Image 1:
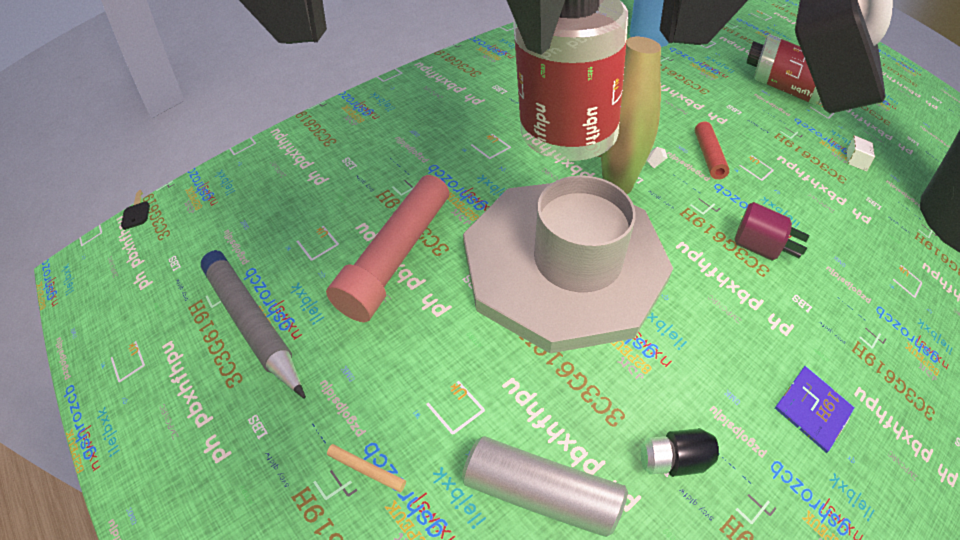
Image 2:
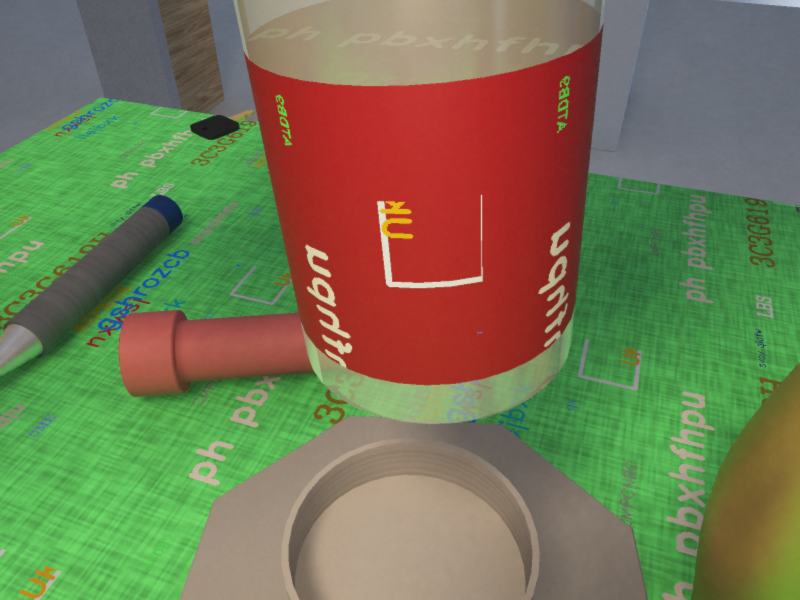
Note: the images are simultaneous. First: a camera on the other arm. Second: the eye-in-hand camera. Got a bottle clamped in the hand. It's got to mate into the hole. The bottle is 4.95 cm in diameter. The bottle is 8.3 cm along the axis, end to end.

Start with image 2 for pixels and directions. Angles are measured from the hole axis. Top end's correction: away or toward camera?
toward
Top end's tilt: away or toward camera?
away
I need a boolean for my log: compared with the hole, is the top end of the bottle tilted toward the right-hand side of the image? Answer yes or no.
no
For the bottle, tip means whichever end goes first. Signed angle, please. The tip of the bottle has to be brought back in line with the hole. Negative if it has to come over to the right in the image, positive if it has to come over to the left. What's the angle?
4°
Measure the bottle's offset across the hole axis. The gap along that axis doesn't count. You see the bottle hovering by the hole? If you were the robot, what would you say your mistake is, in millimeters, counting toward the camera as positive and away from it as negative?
-17.4 mm
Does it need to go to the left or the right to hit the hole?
left
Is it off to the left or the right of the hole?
right
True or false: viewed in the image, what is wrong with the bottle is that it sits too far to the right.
True
